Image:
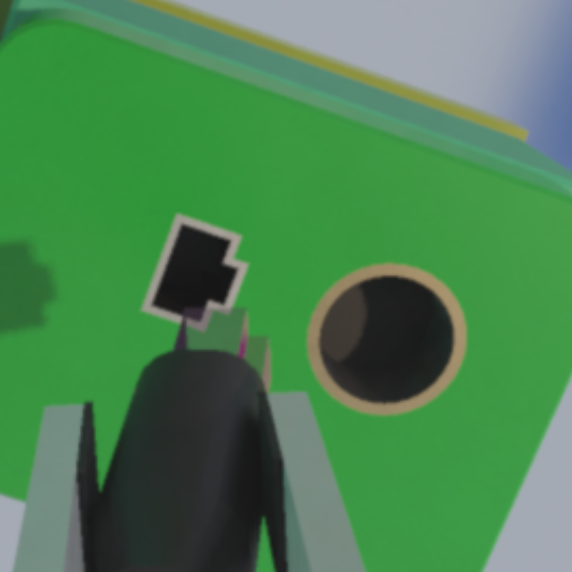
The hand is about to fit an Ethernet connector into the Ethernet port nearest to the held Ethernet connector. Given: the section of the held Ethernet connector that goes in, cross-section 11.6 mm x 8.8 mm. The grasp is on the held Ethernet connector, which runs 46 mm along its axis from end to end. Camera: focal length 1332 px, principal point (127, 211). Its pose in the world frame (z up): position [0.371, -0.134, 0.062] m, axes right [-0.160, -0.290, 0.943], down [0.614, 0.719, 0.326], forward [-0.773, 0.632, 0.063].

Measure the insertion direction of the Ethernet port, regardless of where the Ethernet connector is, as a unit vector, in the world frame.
[-0.89, 0.45, 0.00]
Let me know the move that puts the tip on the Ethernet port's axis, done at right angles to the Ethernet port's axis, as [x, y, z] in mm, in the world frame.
[0.4, 0.8, -1.7]
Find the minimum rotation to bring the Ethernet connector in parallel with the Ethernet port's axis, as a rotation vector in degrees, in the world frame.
[-3, -5, -10]
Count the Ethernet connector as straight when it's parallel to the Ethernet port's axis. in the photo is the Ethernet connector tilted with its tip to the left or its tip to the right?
right
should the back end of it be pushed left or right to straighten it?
right
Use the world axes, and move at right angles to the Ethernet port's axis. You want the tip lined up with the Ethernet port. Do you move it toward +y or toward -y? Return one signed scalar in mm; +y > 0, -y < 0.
+0.8
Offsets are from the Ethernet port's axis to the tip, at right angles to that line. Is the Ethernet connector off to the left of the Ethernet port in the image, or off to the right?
It's off to the right.
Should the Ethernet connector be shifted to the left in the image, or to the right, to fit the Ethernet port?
It should be shifted to the left.
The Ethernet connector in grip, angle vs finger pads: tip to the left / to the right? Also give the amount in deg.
right, 9°
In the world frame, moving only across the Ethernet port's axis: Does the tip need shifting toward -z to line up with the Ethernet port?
yes
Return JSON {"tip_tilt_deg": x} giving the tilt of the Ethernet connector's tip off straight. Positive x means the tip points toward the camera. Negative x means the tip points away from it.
{"tip_tilt_deg": 6}
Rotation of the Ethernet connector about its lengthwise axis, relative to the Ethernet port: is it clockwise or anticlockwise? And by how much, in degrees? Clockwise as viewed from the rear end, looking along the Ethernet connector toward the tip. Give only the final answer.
anticlockwise, 23°
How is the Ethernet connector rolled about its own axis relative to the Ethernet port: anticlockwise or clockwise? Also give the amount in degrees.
anticlockwise, 23°
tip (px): (219, 355)
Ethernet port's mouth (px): (191, 273)
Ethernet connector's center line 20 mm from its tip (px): (197, 451)
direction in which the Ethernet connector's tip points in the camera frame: [0.16, -0.35, 0.92]
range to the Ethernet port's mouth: 17.7 cm
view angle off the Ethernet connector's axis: 27°
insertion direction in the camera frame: [0.01, -0.23, 0.97]
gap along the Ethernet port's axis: 33.8 mm
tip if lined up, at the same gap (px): (201, 358)
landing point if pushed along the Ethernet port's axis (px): (205, 271)
